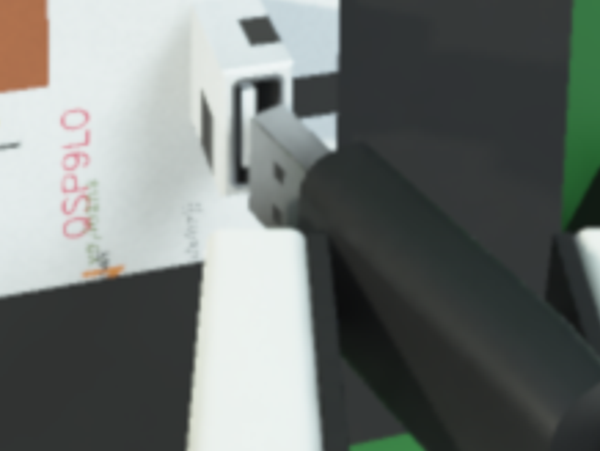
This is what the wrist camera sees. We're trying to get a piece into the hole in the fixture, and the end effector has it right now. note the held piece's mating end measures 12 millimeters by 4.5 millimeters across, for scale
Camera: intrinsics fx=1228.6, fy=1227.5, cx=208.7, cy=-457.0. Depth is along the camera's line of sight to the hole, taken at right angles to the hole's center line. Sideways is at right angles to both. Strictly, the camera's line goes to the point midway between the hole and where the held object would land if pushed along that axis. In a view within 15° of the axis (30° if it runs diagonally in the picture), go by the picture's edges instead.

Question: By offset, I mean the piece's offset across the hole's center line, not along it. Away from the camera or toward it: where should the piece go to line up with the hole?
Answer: Toward it
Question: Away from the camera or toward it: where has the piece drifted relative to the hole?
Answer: Away from it
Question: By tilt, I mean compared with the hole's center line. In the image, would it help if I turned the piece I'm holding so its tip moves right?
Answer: Yes
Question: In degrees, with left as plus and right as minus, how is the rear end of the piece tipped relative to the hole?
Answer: -16.9°
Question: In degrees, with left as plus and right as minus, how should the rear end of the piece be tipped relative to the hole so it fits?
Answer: +16.9°
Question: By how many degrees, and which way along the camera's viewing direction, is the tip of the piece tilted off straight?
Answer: 10.0° toward the camera
